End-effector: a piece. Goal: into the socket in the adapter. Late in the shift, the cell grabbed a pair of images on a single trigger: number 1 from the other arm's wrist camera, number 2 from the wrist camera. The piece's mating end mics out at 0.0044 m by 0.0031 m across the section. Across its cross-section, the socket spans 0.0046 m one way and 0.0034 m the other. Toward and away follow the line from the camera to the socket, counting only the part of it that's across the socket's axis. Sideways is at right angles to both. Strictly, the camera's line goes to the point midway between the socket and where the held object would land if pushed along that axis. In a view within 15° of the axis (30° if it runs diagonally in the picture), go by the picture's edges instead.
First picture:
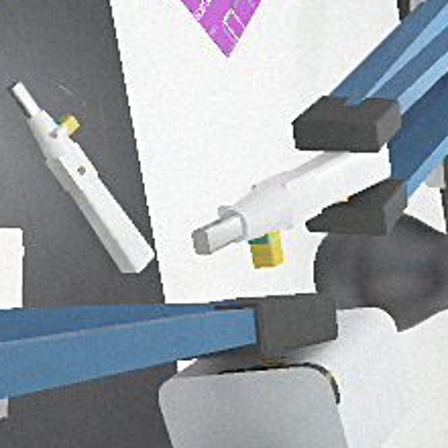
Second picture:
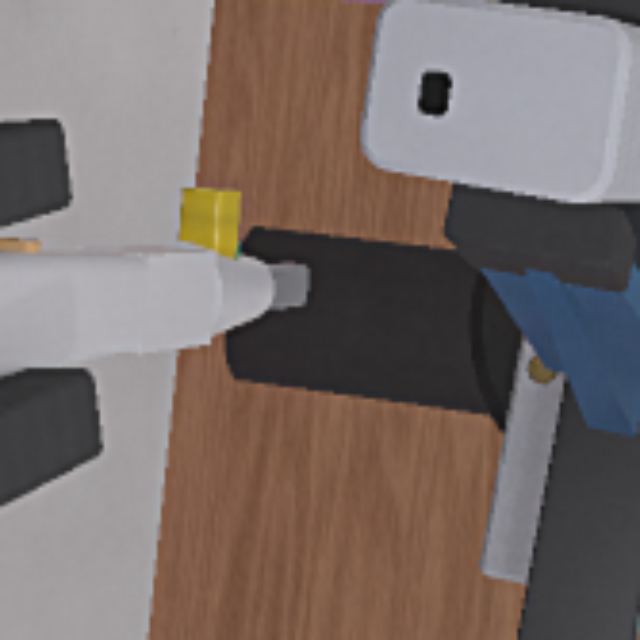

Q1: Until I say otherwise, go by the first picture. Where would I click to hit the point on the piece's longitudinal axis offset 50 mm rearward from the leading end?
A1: [331, 176]

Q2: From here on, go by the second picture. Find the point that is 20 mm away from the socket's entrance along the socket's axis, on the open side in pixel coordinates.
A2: [356, 84]

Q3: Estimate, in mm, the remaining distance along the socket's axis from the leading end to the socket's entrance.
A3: 1.2 mm

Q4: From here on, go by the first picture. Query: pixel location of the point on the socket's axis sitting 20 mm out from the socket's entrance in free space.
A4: [346, 320]

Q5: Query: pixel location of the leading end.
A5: [200, 243]

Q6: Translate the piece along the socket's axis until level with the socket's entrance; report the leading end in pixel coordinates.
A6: [196, 245]

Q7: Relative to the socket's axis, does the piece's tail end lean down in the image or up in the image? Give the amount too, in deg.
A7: 0°

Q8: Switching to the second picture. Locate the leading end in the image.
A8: [295, 284]

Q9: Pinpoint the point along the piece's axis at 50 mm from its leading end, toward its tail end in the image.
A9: [20, 308]

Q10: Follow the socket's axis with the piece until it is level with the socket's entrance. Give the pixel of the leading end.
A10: [300, 283]

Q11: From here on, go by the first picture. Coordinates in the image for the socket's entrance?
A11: [295, 364]

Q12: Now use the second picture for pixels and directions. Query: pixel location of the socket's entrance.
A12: [434, 93]

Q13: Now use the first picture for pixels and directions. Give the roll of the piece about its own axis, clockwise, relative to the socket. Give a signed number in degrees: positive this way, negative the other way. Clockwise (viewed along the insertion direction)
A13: -5

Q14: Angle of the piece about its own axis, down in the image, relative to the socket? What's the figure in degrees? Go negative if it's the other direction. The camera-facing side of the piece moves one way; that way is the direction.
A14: 5

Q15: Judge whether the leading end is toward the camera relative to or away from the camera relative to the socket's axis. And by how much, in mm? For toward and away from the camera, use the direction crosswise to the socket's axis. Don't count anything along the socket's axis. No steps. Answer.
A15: away, 2.0 mm

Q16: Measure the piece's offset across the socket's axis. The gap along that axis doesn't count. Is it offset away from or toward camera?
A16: Away

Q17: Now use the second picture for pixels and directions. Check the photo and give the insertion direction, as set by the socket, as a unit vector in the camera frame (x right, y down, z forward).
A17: [0.40, 0.07, 0.91]

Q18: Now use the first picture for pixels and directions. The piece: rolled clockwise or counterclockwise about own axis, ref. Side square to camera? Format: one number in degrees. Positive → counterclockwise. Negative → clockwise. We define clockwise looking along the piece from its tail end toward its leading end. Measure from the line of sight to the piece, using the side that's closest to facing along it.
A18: 21

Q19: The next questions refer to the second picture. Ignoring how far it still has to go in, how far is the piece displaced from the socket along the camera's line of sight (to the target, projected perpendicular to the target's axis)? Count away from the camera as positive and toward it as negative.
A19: +15.5 mm

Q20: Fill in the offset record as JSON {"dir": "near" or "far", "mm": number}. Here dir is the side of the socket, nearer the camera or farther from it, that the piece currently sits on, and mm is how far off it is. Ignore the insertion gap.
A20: {"dir": "far", "mm": 15.5}
